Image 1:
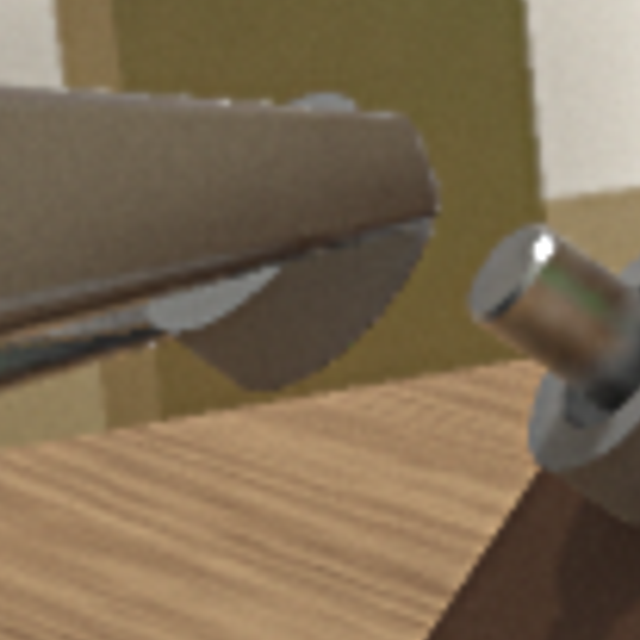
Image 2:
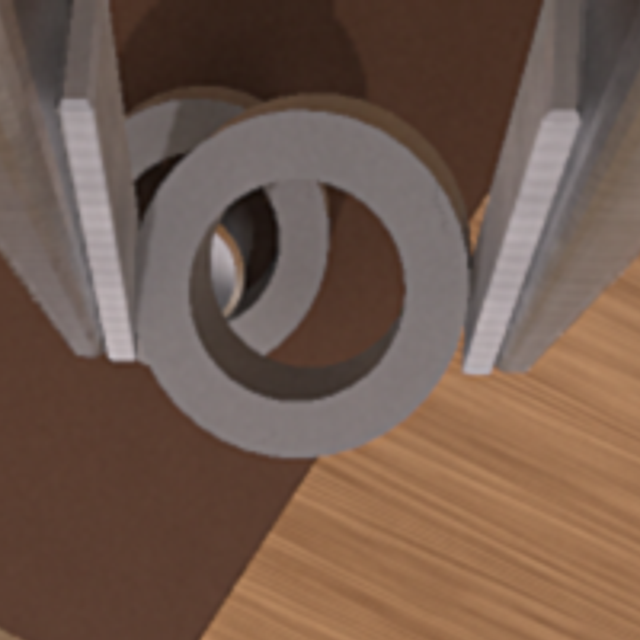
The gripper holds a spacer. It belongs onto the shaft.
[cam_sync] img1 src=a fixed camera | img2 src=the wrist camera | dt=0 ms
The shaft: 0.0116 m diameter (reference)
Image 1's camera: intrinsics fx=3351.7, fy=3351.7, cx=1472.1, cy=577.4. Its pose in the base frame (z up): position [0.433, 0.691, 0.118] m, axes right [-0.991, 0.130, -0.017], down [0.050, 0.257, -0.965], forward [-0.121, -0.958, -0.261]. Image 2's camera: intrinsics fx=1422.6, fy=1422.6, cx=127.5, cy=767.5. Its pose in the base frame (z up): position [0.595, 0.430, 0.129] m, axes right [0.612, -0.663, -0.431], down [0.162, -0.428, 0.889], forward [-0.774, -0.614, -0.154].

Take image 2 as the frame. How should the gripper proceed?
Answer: Tilt the spacer's rear end 6° right, pivoting on its leading end. Move the spacer 12.0 mm left and 3.7 mm down in the image. Then guide it straight on.
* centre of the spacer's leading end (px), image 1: (333, 274)
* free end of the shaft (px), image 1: (504, 269)
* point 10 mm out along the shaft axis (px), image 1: (420, 209)
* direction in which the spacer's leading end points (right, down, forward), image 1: [0.54, 0.52, 0.66]
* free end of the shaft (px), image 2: (182, 277)
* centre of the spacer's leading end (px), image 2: (310, 265)
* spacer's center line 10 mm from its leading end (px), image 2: (295, 294)
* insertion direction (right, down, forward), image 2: [0.12, -0.53, 0.84]
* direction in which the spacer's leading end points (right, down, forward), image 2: [0.22, -0.52, 0.82]
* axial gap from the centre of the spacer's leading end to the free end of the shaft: 10.1 mm
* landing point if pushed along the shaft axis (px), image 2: (311, 240)
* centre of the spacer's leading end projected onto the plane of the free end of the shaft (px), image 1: (419, 332)
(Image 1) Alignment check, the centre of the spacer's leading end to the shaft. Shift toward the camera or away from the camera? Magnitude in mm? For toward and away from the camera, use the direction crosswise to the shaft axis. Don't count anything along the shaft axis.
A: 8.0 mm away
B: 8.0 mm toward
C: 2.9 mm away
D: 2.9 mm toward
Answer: B
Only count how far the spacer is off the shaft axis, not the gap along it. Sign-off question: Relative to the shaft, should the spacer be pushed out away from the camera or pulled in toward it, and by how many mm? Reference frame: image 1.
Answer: In toward the camera, 8.0 mm
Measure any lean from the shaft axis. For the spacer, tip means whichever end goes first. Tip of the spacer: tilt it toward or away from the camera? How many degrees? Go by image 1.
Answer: Toward, 5°
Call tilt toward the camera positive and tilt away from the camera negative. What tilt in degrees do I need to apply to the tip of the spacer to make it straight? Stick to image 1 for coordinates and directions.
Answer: +5°
